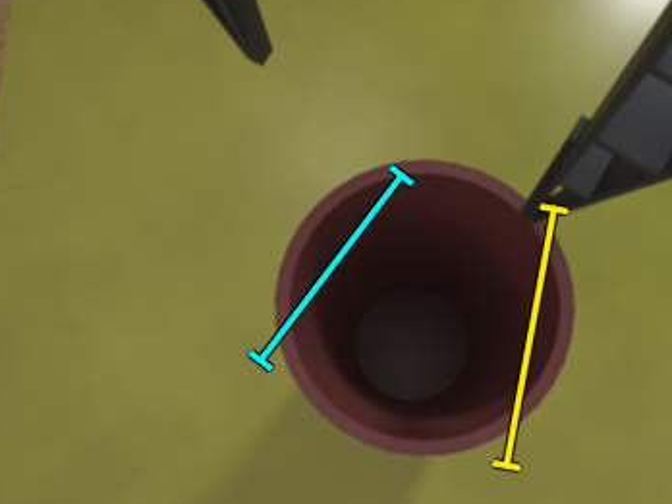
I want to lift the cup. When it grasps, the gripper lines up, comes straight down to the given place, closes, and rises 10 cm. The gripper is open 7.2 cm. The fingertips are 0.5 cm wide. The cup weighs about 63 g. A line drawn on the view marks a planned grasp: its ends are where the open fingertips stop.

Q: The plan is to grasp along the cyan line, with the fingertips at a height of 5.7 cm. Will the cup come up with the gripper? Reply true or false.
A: false
